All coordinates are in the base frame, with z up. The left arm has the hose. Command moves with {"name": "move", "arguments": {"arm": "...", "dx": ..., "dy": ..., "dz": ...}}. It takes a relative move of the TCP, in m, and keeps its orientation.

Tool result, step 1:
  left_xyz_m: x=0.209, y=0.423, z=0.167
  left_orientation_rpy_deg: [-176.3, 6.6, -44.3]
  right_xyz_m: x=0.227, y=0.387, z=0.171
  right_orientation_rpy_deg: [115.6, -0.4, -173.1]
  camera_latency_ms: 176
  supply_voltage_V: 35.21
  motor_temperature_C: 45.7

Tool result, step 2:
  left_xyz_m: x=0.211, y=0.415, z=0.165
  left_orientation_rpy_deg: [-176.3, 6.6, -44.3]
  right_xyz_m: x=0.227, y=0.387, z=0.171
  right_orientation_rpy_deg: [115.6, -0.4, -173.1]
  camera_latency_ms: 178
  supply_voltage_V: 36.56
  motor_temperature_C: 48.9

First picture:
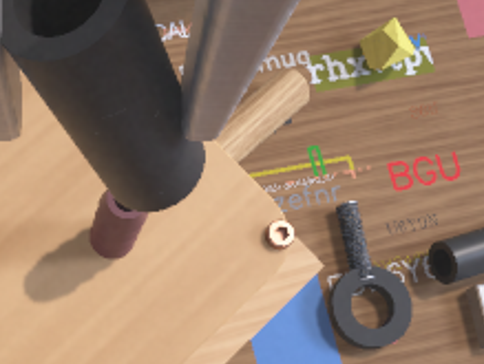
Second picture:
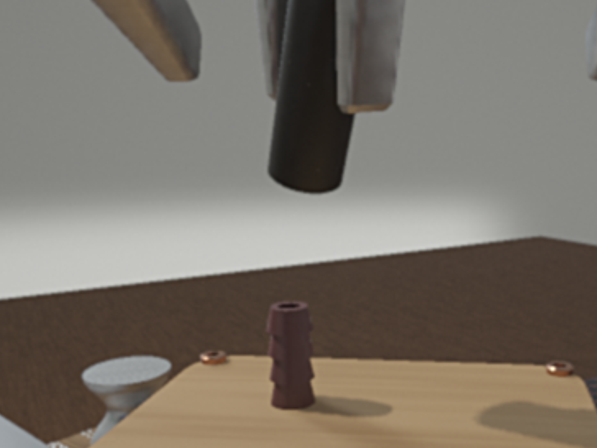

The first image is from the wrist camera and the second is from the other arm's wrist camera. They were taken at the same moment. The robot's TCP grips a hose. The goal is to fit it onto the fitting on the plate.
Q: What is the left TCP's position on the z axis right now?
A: 0.165
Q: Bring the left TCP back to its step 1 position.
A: {"name": "move", "arguments": {"arm": "left", "dx": -0.002, "dy": 0.008, "dz": 0.002}}
